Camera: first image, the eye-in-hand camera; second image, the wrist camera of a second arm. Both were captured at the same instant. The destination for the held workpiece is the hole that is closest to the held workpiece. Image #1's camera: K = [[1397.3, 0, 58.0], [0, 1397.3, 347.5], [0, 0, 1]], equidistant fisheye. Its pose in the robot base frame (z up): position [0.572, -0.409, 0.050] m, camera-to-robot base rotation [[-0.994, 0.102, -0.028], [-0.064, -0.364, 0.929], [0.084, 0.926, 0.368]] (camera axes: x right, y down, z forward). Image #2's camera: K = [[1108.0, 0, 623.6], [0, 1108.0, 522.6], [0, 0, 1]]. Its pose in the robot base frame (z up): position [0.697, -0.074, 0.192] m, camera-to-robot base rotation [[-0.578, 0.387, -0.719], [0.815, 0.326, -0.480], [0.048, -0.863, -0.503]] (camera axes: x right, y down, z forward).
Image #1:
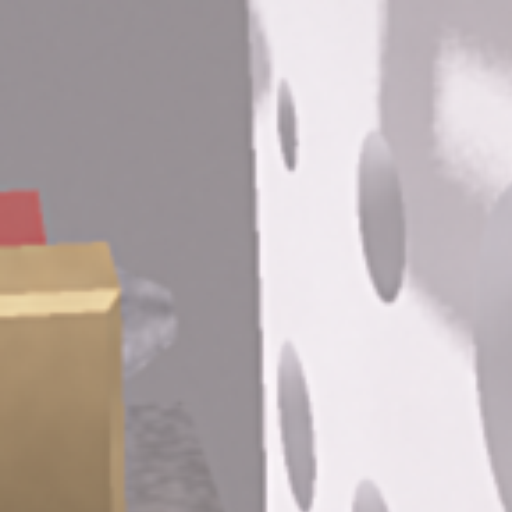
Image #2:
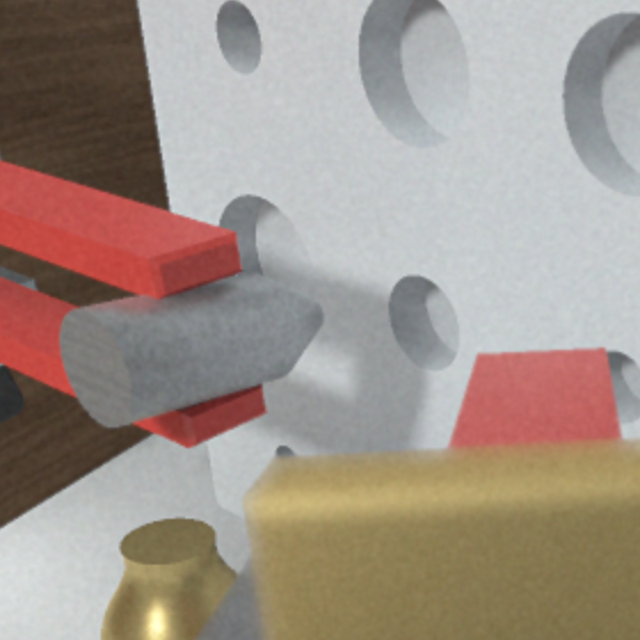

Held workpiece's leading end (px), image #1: (171, 313)
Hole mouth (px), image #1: (379, 217)
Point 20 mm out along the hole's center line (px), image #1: (224, 231)
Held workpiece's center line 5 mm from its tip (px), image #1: (131, 320)
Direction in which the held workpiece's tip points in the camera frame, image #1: [0.99, -0.15, 0.02]
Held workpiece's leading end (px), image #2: (313, 313)
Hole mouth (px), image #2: (423, 323)
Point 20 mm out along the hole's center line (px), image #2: (357, 347)
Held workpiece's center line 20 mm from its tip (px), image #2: (231, 334)
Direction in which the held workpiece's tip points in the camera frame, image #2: [0.58, -0.34, 0.74]
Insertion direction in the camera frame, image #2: [0.58, -0.39, 0.72]
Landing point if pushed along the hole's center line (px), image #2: (409, 282)
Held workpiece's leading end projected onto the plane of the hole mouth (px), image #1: (388, 292)
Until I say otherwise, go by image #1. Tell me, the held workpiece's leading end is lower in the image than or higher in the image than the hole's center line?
Lower
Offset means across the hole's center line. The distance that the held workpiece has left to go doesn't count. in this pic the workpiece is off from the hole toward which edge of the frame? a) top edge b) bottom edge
b
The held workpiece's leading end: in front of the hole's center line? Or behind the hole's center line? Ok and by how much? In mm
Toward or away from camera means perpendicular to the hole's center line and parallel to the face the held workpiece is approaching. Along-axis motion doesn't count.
0.7 mm in front
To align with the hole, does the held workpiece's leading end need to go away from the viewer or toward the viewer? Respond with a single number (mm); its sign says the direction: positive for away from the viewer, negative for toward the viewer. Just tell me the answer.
0.7
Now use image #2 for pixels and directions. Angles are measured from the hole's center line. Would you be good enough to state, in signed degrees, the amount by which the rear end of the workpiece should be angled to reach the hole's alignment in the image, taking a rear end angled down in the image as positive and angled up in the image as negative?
+2.8°
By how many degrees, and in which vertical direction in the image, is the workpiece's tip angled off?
2.8° down
